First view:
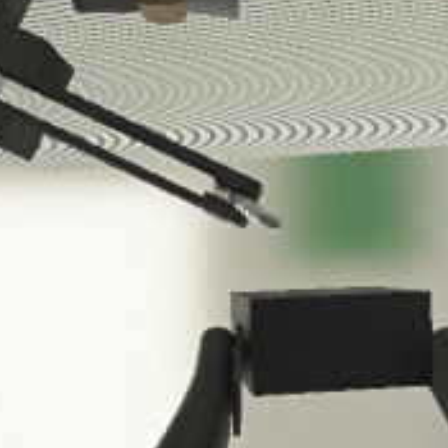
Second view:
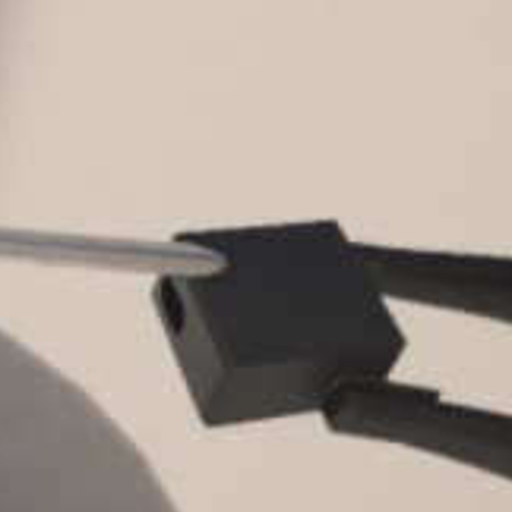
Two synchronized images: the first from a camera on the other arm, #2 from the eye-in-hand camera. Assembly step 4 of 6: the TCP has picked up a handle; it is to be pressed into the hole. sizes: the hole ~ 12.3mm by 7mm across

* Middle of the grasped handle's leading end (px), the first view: (269, 222)
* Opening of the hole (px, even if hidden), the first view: (330, 327)
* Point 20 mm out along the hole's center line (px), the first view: (311, 320)
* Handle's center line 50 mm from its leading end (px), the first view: (245, 205)
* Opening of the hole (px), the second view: (172, 305)
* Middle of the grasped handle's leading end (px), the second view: (217, 261)
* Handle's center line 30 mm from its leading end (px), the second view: (46, 248)
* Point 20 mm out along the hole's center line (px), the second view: (68, 313)
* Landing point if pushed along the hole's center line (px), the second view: (236, 259)
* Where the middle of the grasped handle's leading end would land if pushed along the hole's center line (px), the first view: (271, 221)
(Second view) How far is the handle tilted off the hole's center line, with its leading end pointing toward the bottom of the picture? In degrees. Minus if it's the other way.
7
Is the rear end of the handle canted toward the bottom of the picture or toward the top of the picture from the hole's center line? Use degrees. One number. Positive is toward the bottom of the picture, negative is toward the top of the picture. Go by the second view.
-7
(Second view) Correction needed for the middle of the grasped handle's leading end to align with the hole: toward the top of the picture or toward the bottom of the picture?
Down
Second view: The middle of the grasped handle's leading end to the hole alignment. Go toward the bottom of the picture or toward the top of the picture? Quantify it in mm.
Down, 7 mm
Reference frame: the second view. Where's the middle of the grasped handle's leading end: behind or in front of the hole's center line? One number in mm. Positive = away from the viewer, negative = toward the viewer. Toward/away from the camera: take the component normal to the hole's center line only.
-27
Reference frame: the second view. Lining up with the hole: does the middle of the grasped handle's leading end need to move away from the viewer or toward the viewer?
Away
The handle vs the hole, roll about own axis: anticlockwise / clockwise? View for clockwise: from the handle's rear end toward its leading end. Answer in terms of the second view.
Anticlockwise
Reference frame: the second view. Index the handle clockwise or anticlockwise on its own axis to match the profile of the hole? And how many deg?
Clockwise, 28°
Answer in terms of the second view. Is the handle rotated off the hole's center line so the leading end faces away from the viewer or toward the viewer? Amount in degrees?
Away, 7°
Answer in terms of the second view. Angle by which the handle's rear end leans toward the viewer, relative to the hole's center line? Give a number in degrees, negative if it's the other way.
7
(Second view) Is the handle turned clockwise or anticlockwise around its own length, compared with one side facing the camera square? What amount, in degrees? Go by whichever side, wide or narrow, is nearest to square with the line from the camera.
Clockwise, 16°
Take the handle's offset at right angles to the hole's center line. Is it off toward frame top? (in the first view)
Yes
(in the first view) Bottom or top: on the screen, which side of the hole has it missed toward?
top
